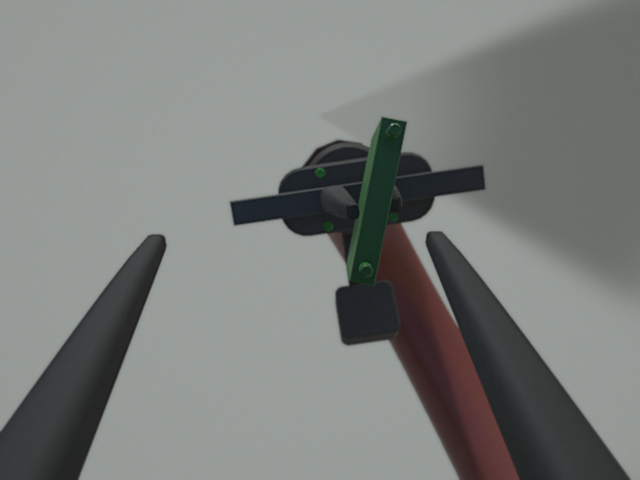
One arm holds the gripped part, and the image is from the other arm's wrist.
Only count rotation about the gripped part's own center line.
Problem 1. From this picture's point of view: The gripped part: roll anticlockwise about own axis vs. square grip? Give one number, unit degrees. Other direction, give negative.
-19

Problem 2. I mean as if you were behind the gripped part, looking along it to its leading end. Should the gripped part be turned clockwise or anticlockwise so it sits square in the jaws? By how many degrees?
19° clockwise

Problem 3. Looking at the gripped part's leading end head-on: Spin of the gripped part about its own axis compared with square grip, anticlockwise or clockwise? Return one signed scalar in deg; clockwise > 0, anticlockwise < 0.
19

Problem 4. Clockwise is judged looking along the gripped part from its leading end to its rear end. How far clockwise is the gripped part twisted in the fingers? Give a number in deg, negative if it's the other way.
19
